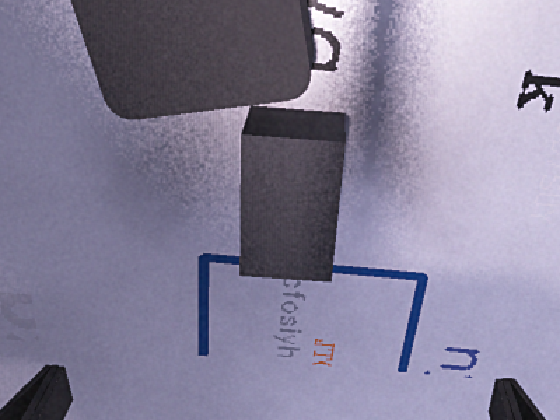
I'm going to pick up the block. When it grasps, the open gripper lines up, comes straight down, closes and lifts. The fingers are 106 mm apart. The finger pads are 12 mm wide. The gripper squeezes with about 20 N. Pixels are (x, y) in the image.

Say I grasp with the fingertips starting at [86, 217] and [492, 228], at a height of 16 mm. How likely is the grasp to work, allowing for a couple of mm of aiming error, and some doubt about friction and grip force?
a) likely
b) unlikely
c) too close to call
c
